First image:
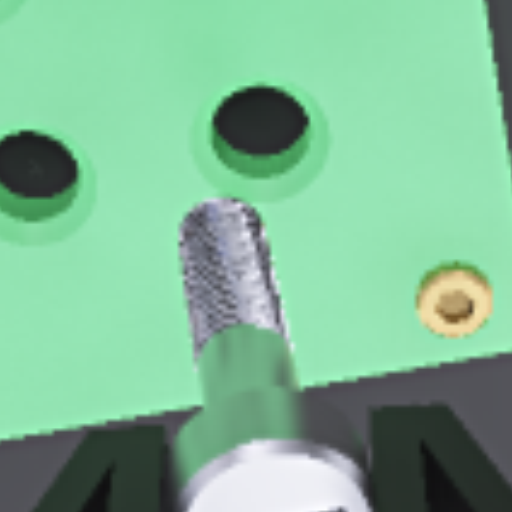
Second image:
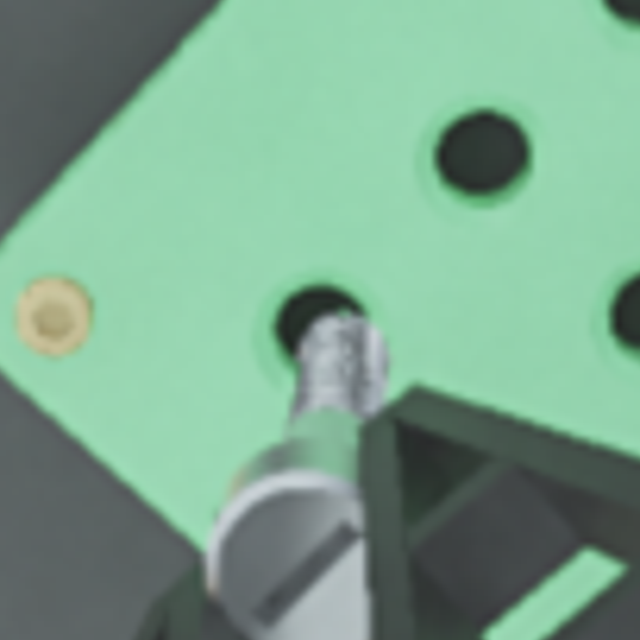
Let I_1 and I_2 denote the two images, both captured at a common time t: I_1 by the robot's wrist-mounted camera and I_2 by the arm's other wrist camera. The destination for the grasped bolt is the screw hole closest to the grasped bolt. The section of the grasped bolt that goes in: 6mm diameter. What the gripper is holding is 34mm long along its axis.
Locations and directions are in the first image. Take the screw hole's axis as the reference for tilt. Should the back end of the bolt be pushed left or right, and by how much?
Left, 6°
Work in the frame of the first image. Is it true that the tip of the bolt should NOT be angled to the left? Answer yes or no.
yes
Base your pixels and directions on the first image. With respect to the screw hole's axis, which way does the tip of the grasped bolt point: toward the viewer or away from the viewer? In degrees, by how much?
0°
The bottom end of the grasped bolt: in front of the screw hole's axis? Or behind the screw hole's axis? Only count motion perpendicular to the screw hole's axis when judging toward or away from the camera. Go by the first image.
behind
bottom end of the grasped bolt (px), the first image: (220, 234)
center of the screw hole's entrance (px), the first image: (260, 140)
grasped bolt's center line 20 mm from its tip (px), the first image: (251, 396)
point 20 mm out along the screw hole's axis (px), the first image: (256, 281)
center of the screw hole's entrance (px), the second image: (321, 337)
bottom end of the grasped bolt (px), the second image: (346, 356)
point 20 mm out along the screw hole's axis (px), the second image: (328, 429)
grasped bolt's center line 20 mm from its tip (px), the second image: (324, 475)
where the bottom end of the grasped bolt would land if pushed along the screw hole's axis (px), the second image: (341, 305)
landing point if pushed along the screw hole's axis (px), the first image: (224, 154)
